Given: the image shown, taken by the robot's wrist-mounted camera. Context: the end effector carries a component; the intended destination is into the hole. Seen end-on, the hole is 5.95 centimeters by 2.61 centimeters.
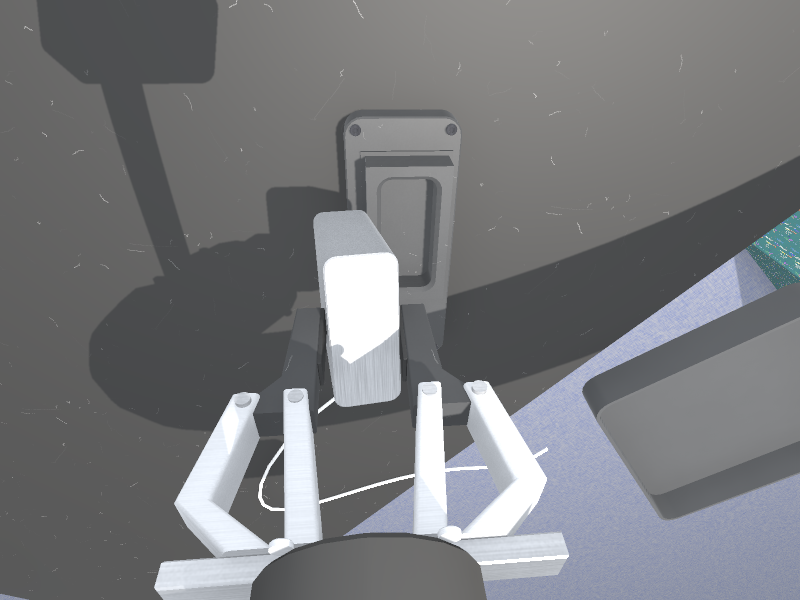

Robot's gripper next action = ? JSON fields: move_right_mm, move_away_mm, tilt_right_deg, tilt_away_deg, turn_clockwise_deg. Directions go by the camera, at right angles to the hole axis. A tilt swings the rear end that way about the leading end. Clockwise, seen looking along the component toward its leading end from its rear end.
{"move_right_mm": 31.6, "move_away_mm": -6.6, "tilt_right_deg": -8, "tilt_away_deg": 12, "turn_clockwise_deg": 0}
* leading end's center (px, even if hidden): (344, 272)
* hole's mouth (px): (408, 239)
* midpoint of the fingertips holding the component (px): (361, 317)
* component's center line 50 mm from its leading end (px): (359, 316)
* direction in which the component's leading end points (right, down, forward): [-0.21, -0.38, 0.90]
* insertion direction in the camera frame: [-0.08, -0.58, 0.81]
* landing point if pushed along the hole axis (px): (345, 256)
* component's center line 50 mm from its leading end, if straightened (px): (343, 342)
